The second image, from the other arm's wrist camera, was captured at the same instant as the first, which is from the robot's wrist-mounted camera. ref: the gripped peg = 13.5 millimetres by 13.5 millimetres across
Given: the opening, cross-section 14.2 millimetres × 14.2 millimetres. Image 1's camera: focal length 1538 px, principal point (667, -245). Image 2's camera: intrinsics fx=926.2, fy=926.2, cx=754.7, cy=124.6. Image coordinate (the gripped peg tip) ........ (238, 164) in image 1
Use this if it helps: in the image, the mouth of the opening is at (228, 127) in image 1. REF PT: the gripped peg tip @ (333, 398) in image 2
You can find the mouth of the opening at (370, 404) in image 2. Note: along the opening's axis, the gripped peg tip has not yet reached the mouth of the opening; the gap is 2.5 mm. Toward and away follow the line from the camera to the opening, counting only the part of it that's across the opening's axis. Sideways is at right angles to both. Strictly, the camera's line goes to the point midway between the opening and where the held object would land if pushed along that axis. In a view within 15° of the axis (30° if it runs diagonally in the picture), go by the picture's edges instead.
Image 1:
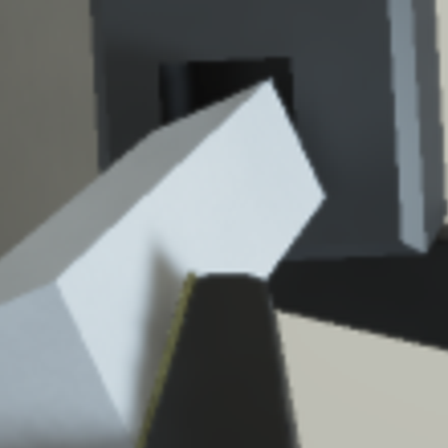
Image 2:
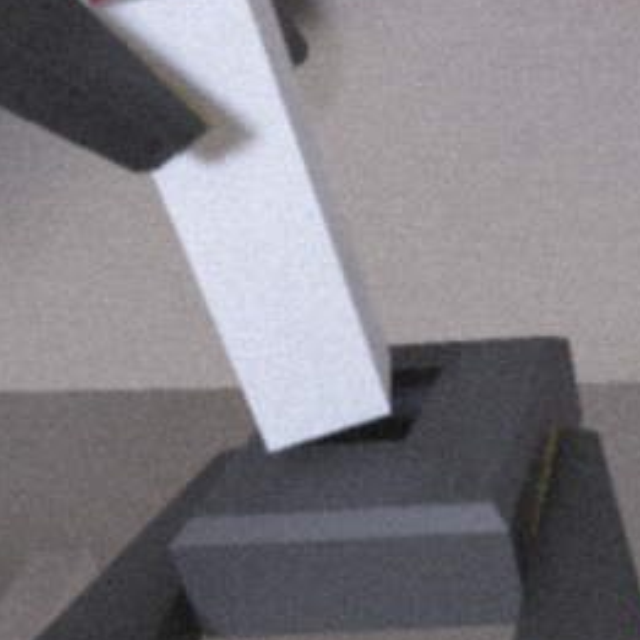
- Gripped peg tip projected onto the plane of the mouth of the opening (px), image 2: (338, 414)
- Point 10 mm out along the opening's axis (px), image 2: (351, 338)
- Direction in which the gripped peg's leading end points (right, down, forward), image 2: [0.13, 0.92, 0.38]
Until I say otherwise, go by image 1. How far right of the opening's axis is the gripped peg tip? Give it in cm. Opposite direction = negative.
0.2
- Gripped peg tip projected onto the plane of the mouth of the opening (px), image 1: (245, 158)
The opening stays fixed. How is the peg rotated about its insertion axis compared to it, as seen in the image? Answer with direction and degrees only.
counterclockwise 21 degrees
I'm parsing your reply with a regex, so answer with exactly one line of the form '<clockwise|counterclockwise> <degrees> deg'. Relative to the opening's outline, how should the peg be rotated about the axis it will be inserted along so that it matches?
clockwise 21 deg
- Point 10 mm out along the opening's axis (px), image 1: (196, 151)
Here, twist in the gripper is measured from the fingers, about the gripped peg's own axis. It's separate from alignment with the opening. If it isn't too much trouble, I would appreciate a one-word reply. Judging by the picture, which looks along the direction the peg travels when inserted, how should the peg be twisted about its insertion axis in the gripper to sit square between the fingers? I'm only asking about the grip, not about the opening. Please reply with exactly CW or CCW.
CW
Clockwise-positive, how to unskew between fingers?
+21°
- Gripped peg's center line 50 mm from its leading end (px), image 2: (187, 10)
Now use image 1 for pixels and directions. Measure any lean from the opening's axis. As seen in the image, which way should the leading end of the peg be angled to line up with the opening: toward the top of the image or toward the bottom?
bottom
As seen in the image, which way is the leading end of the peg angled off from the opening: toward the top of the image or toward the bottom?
top
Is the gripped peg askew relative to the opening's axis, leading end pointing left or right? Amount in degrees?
0 degrees
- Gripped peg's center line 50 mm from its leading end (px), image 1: (28, 387)
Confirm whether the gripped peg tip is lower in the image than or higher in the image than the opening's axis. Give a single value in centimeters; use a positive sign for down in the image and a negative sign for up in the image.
0.3
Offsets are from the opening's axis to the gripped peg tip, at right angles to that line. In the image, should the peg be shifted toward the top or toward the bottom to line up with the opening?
Toward the top
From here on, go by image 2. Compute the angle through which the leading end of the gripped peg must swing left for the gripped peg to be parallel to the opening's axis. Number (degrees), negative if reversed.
3
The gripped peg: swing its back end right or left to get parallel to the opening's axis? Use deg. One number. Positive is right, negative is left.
3
